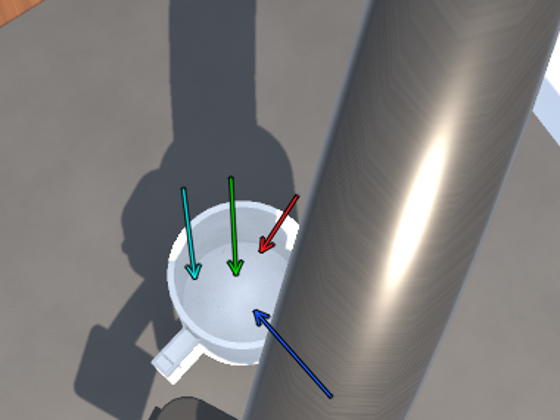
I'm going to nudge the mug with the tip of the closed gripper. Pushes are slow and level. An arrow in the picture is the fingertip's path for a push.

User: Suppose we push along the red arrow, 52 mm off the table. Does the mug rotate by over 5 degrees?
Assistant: No.
